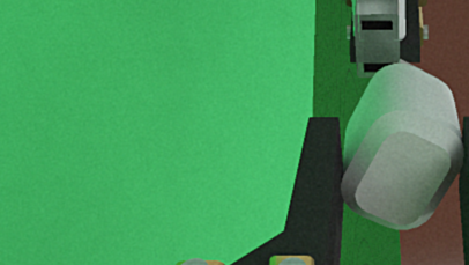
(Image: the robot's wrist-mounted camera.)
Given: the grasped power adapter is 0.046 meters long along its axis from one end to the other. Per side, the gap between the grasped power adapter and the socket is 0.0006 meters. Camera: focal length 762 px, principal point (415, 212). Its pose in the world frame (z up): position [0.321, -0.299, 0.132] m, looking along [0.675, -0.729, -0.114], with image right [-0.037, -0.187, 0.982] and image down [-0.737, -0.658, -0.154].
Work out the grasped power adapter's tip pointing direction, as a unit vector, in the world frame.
[0.96, -0.28, -0.06]

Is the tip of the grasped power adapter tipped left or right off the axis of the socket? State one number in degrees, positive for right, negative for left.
-1

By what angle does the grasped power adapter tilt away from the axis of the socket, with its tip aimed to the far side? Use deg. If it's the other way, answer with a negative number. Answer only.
+17

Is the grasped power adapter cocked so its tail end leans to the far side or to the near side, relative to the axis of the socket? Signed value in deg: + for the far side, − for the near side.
-17

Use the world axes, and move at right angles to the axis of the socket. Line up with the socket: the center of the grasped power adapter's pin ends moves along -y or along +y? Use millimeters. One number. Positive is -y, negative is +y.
-4.5

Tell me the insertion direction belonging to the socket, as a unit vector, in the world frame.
[1.00, 0.00, 0.02]

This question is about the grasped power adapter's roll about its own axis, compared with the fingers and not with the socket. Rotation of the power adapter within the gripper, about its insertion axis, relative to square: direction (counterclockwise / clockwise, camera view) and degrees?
clockwise, 28°

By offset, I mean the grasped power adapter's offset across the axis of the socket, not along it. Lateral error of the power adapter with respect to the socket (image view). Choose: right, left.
Right

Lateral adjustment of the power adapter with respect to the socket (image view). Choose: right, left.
Left

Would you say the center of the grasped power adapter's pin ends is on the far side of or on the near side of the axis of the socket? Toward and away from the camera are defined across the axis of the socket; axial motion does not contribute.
far side

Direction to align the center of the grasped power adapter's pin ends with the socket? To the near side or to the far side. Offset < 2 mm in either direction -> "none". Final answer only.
near side

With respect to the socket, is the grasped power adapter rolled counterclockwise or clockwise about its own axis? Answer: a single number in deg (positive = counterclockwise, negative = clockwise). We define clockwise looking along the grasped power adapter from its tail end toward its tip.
-28

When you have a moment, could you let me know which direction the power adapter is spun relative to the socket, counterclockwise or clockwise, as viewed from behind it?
Clockwise
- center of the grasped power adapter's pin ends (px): (397, 89)
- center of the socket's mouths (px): (377, 47)
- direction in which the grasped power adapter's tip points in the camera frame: [-0.04, -0.51, 0.86]

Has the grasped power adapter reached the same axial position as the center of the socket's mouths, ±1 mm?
no
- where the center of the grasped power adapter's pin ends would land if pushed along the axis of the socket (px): (397, 58)
